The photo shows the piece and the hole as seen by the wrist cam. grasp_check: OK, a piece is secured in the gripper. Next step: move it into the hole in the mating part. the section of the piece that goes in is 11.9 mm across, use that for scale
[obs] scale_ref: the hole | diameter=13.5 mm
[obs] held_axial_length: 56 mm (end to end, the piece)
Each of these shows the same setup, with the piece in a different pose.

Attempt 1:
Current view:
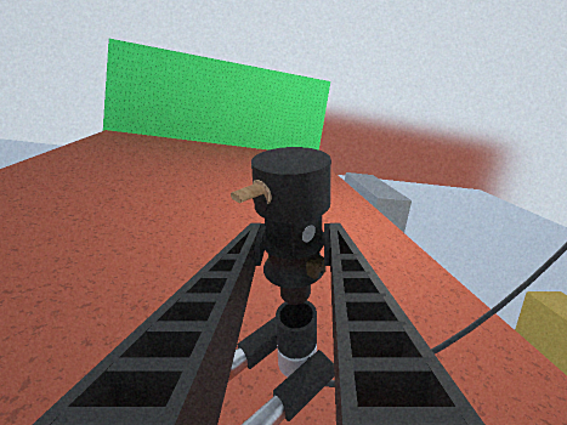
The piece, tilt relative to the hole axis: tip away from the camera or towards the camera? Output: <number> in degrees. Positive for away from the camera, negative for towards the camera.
0

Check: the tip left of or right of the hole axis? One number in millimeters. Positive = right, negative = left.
0.0

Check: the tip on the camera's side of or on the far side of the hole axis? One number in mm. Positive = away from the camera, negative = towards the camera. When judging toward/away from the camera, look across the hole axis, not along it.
0.0
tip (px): [295, 293]
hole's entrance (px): [296, 313]
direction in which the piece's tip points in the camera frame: [0.00, 0.95, 0.32]

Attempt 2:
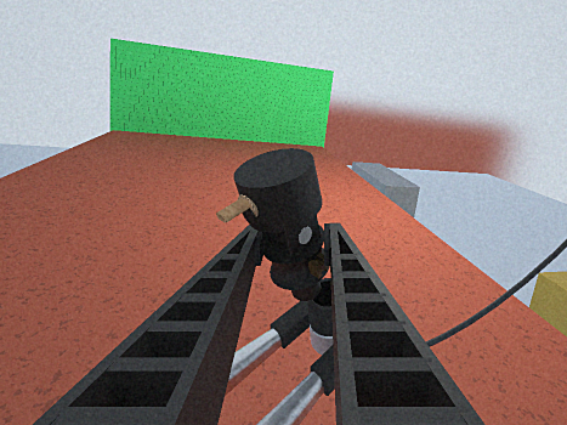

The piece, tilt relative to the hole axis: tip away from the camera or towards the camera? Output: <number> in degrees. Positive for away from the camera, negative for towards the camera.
4

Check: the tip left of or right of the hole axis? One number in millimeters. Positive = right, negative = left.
-8.3

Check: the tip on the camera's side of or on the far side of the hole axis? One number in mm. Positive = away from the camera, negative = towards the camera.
-0.6
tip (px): [306, 289]
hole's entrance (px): [327, 292]
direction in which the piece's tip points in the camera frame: [0.17, 0.90, 0.40]

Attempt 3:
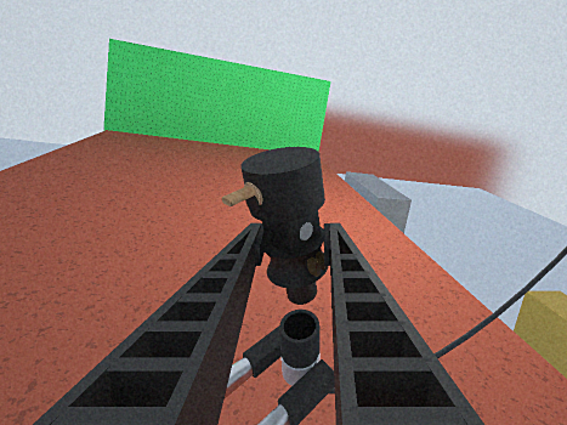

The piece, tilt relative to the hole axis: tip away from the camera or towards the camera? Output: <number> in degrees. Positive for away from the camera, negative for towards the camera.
-2

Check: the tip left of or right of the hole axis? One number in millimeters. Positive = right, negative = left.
1.4

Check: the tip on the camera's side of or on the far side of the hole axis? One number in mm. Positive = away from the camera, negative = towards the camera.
-2.8
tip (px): [302, 293]
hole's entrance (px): [299, 325]
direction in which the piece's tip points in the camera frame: [0.11, 0.95, 0.30]

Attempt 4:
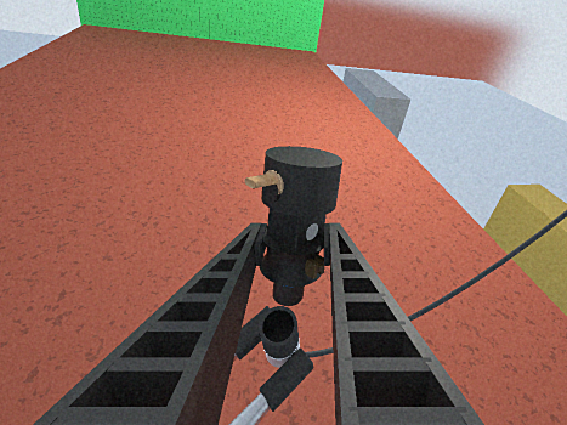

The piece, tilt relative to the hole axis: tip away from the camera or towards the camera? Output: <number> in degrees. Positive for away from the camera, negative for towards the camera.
-23

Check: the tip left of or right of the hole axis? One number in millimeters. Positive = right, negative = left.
5.6

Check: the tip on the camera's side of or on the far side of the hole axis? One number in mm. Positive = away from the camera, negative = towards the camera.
-1.5
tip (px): [287, 295]
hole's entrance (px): [278, 325]
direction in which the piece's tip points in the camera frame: [-0.13, 0.97, 0.23]

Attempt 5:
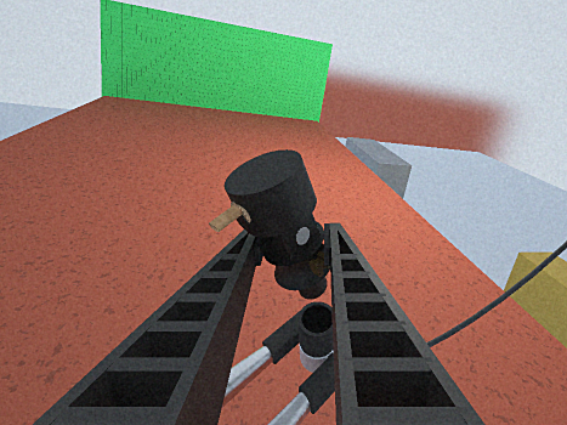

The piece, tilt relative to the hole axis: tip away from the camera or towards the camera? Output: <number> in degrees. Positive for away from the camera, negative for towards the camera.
0

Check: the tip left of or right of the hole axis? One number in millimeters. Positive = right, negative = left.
-1.5

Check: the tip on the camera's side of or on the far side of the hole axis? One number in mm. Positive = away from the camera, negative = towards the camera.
-1.6
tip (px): [313, 287]
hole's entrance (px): [317, 318]
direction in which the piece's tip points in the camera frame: [0.28, 0.86, 0.42]

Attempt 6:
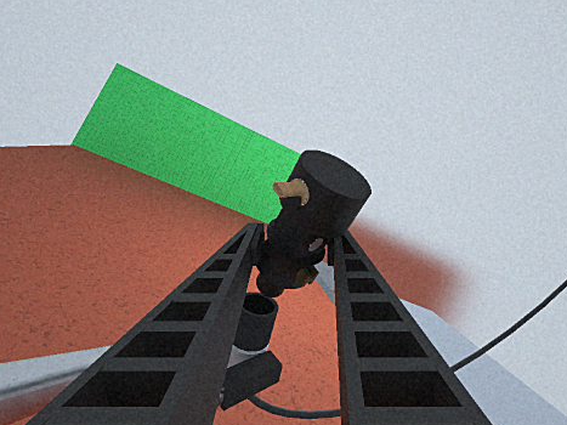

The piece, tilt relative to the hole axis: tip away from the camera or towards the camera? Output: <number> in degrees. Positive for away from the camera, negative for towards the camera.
19

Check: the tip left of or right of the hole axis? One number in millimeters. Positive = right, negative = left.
2.4

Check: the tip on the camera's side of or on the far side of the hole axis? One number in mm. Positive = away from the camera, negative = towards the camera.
-0.2
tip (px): [269, 285]
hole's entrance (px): [258, 303]
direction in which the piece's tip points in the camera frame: [-0.45, 0.82, 0.36]

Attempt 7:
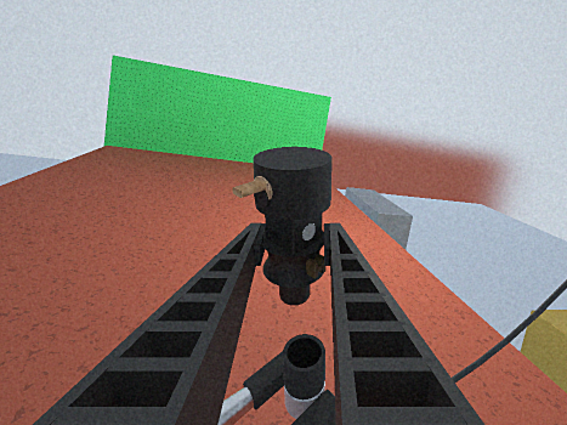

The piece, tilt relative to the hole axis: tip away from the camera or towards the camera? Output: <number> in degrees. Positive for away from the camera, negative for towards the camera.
0

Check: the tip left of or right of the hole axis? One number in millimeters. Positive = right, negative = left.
-3.1

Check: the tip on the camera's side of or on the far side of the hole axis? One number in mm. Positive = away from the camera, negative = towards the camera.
5.2
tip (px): [294, 294]
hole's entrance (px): [304, 351]
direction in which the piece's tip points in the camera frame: [-0.01, 0.96, 0.28]
